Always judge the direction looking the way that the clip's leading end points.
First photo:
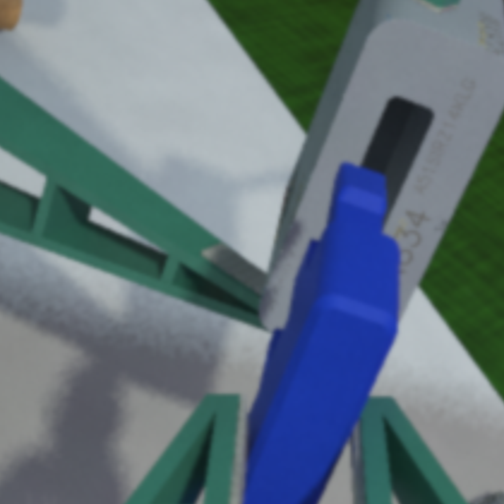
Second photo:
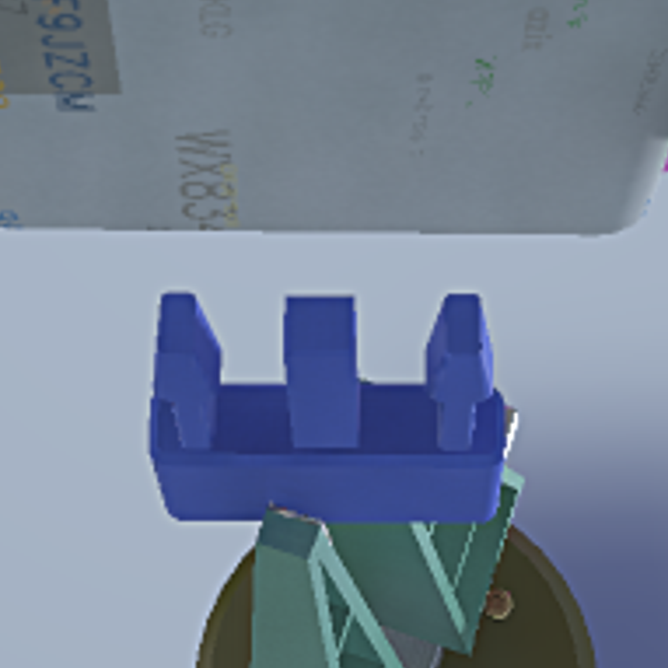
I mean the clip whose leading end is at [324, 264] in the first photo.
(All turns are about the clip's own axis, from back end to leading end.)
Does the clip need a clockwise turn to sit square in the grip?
No
